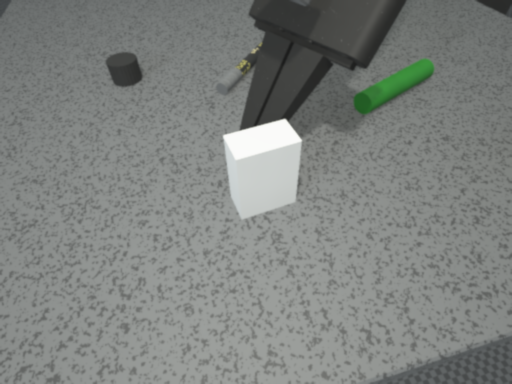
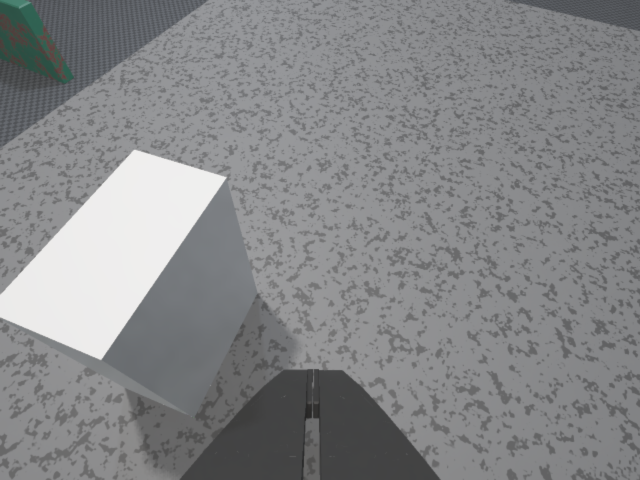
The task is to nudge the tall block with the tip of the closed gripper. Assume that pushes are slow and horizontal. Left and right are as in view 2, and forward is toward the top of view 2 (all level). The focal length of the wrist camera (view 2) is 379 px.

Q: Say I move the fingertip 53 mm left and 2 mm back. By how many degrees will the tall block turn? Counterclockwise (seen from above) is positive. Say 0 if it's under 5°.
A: -40

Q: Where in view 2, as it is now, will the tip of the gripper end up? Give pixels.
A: (157, 379)

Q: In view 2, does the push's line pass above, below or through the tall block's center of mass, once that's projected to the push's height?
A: Below it
